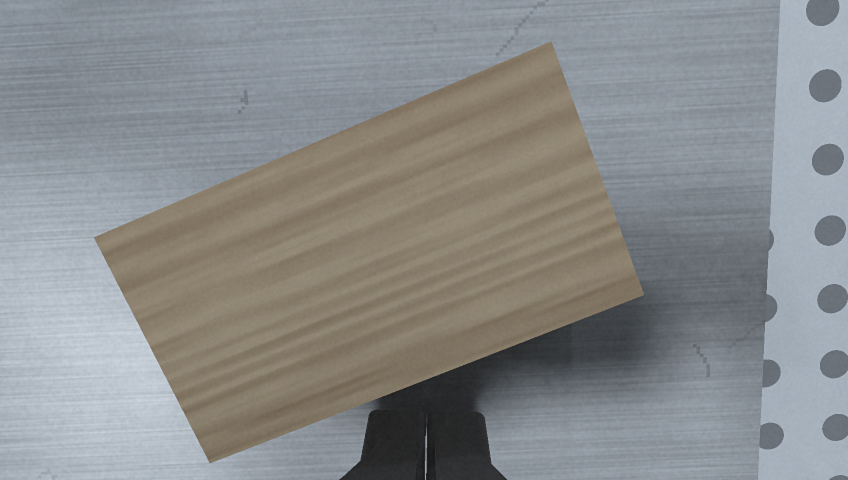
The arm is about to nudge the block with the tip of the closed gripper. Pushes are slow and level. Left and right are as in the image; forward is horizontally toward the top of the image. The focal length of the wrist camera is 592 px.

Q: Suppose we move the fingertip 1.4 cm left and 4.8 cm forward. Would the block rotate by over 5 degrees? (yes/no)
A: yes
